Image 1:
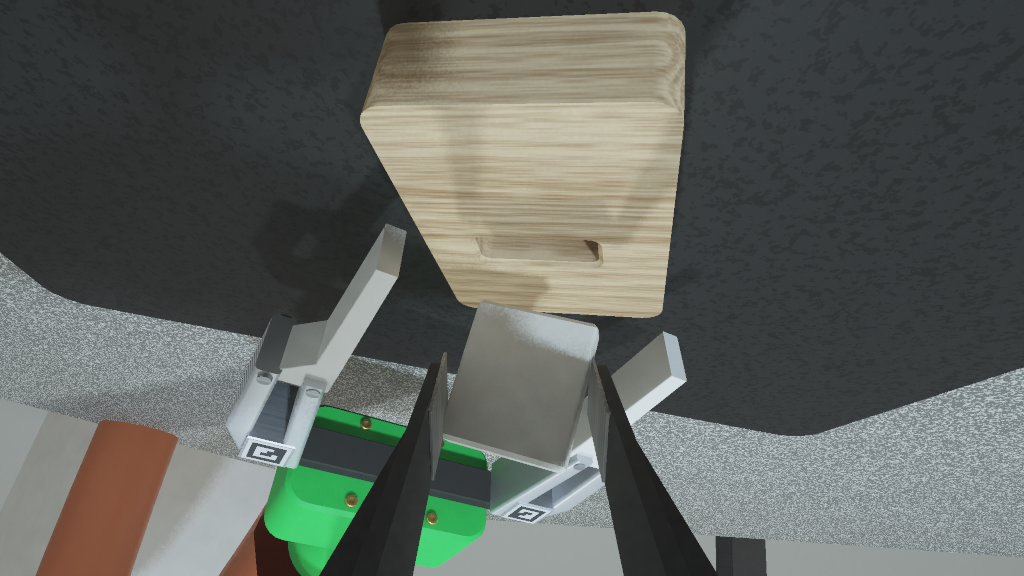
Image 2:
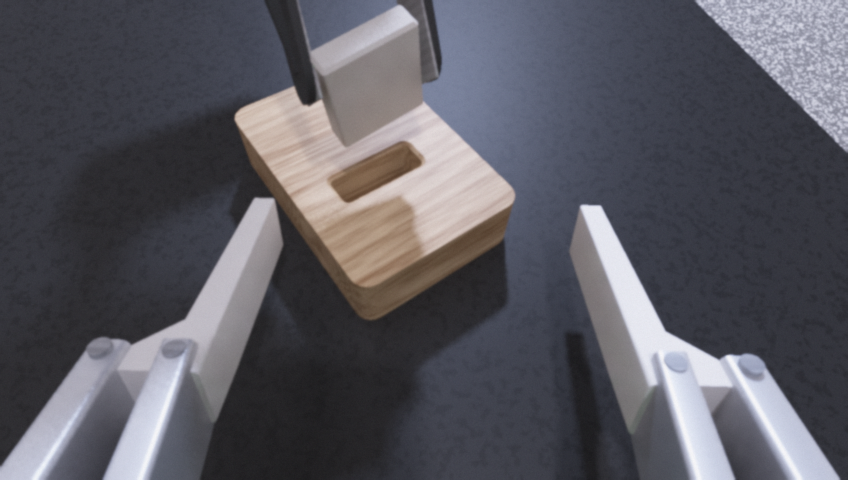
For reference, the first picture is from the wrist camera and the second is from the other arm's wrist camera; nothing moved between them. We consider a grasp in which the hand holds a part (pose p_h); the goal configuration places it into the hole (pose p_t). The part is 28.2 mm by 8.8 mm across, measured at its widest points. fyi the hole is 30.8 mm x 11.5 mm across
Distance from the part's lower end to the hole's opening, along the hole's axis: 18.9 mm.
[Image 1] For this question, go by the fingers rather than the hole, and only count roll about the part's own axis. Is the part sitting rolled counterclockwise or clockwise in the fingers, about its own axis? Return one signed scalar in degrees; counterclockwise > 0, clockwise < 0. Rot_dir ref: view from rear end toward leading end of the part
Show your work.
Across its leading end, its midline runs from (487, 304) to (595, 328)
Square in the fingers, that would run from (486, 301) to (594, 331)
So it's rolled about 10° counterclockwise
Answer: 10
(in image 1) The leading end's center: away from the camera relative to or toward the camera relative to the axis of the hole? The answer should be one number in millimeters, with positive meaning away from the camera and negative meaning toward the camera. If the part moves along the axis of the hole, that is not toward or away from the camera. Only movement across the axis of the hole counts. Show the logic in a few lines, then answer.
Image 1: leading end at (540, 316), hole at (536, 252)
Image 2: leading end at (378, 117), hole at (377, 170)
Let g be the gap along the axis, d the offset away from image 1's camera, and s the offset to the right in image 1
s ≈ 2.9 mm
In image 1 it looks 14.6 mm out along the axis: 0.87 g + 0.49 d - 0.01 s = 14.6
In image 2 it looks 16.0 mm out along the axis: 0.66 g - 0.71 d + 0.25 s = 16.0
Solving: g = 19.0 mm, d = -3.9 mm
Answer: -3.9
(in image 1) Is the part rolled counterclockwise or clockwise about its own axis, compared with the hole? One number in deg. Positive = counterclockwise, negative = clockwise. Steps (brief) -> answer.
Across its leading end, its midline runs from (487, 304) to (595, 328)
Matched to the hole, that would run from (487, 305) to (595, 328)
So it's rolled about 2° clockwise
Answer: -2
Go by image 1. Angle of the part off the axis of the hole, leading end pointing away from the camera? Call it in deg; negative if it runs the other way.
-7
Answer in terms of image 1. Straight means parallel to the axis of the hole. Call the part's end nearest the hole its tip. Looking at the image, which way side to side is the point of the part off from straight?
Right
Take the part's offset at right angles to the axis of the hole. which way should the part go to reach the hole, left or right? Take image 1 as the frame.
left
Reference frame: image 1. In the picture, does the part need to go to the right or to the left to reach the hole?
It needs to go to the left.
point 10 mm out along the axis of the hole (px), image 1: (531, 288)
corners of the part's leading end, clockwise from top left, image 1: (484, 299), (594, 324), (595, 333), (490, 309)
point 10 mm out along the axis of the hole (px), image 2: (375, 149)
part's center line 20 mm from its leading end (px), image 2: (369, 72)
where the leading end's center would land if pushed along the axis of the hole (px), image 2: (380, 160)
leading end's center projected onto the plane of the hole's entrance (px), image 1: (549, 246)
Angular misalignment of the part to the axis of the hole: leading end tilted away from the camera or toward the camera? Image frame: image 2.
away
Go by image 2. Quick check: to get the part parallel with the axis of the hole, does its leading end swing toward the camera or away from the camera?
toward
